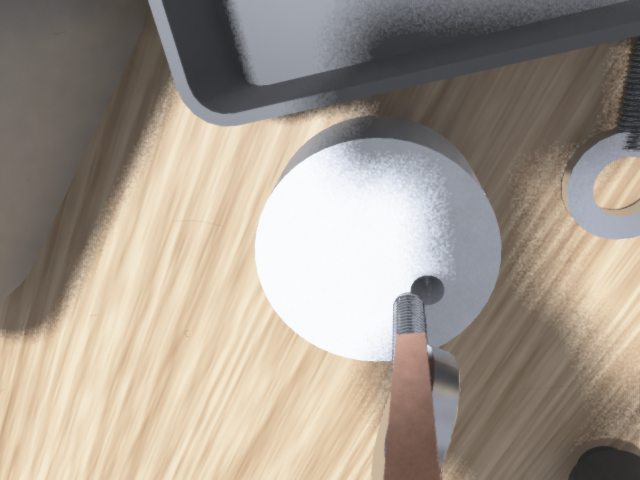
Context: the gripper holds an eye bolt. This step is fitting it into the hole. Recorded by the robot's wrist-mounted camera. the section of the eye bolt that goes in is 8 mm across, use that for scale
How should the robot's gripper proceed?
Move the eye bolt 5 mm right and 3 mm toward the camera. Then guide it straight in.
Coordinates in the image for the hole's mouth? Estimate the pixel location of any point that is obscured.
(427, 290)
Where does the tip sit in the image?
(408, 306)
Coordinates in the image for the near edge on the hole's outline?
(425, 275)
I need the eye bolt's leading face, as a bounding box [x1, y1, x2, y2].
[393, 293, 424, 319]
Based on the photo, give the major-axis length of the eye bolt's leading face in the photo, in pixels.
31 px
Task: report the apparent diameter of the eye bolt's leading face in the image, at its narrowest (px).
27 px
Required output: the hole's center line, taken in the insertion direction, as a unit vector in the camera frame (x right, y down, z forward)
[0.09, -0.39, 0.92]
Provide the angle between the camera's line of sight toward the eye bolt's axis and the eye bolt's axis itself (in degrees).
30.7 degrees
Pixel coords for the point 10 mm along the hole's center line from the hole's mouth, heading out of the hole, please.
(430, 310)
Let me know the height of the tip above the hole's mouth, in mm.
1 mm
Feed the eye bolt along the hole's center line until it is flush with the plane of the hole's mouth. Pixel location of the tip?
(408, 304)
